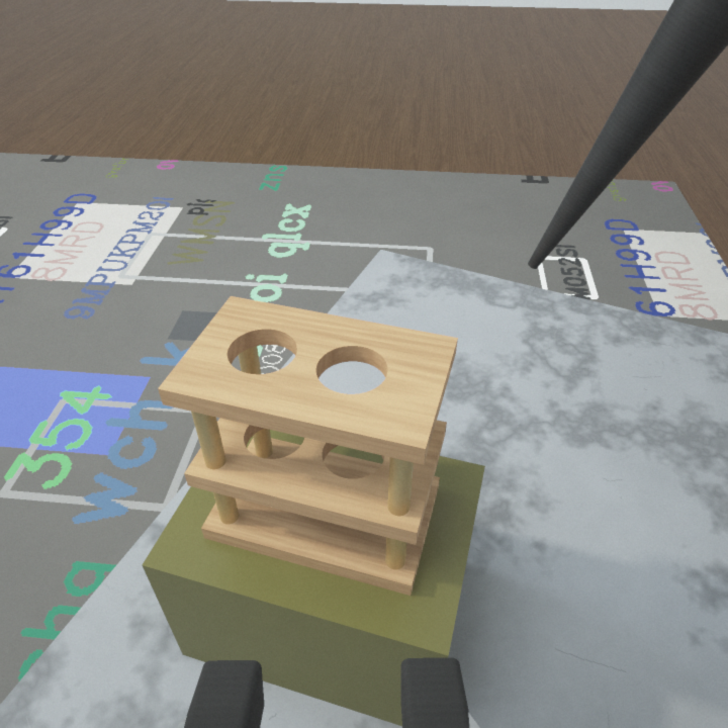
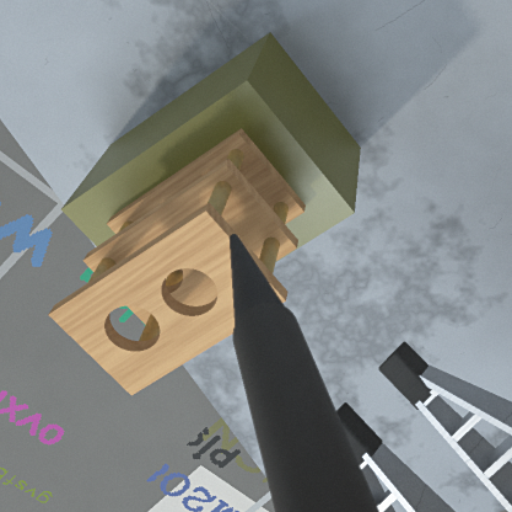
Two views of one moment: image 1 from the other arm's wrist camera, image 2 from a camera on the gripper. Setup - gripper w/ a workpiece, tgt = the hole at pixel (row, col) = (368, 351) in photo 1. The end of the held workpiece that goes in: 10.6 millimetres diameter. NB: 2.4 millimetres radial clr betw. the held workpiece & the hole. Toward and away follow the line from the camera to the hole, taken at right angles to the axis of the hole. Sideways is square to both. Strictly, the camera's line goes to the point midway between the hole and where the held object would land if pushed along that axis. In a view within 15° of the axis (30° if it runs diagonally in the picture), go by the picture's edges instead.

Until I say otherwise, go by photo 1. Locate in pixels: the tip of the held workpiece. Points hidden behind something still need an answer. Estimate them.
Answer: [532, 265]
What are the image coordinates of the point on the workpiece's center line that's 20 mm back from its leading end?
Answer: [592, 179]
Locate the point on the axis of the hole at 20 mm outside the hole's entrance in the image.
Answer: [350, 292]
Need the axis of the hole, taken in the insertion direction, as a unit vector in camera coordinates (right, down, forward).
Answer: [0.00, 0.74, 0.67]
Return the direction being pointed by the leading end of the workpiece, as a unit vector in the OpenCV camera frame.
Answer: [-0.32, 0.62, 0.72]
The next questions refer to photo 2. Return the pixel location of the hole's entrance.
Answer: [189, 292]
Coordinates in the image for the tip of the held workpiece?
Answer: [233, 238]
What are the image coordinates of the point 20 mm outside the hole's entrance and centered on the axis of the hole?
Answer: [171, 337]
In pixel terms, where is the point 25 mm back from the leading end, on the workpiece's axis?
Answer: [247, 277]
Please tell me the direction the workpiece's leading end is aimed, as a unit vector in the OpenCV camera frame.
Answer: [-0.30, -0.21, 0.93]
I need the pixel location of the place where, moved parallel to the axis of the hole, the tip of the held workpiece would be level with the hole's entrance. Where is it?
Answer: [249, 192]
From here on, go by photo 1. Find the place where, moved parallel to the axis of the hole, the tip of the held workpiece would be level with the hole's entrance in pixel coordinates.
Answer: [513, 355]
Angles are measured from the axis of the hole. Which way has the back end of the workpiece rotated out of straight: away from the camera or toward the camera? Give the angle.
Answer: Toward the camera, 4°
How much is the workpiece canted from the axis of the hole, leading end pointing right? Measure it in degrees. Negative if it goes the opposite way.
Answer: -19
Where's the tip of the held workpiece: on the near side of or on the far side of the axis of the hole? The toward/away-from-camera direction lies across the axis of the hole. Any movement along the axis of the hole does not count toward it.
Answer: far side
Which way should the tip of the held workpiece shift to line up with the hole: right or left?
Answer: left
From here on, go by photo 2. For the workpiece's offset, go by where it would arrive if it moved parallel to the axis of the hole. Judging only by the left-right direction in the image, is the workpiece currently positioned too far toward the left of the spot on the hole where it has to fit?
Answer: No
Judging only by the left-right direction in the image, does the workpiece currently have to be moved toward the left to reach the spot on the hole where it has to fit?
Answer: Yes
